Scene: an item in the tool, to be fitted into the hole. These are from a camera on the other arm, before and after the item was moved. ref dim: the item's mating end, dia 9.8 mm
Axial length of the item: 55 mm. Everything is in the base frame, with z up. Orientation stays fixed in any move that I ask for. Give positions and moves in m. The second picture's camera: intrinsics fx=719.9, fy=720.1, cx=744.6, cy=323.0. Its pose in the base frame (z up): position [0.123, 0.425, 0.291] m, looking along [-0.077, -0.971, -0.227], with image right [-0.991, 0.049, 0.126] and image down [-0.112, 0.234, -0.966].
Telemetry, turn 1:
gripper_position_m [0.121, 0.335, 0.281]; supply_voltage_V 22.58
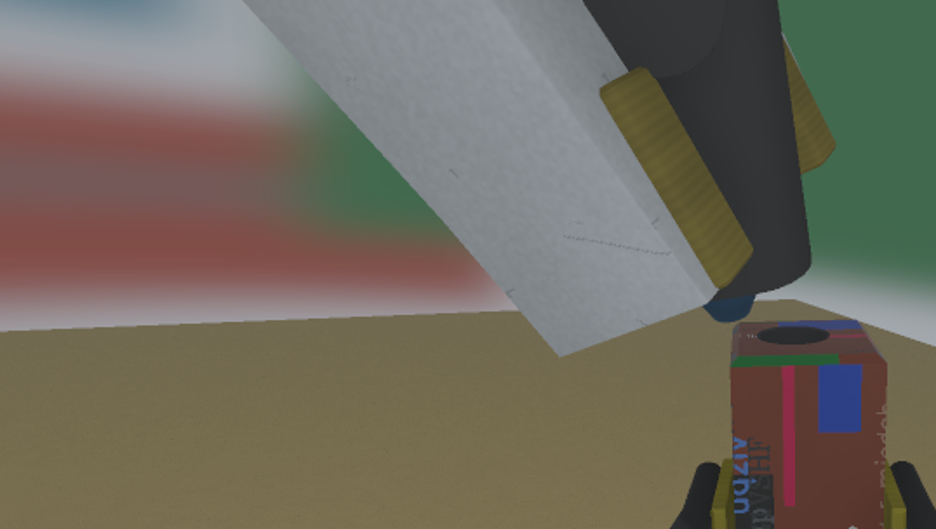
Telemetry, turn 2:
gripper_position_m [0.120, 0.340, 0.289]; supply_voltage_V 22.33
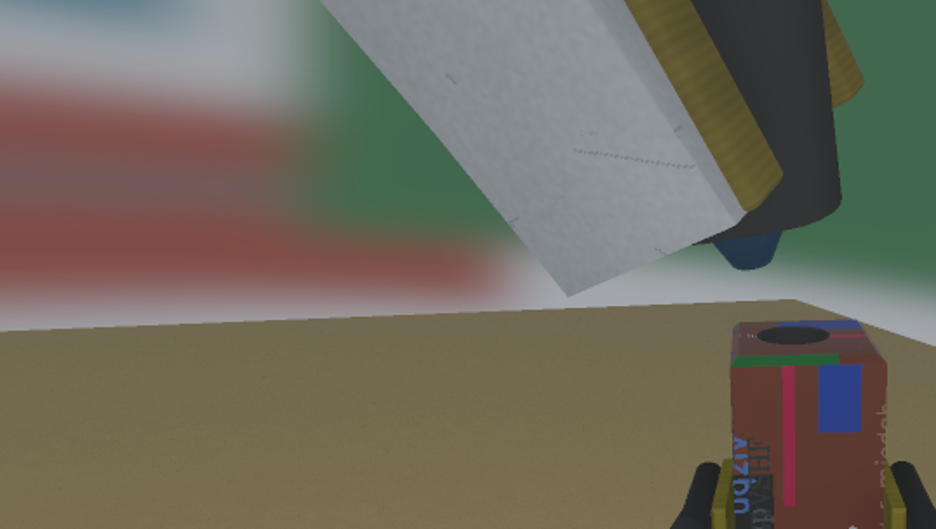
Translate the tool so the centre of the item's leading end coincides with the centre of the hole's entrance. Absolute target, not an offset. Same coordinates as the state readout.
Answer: [0.110, 0.315, 0.274]
